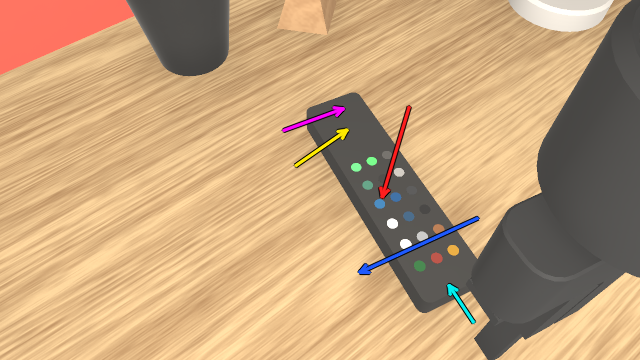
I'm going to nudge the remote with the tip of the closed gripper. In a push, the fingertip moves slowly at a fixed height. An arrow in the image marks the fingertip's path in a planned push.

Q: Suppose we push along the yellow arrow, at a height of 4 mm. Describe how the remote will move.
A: It slides, and turns clockwise by about 15° (seen from above).
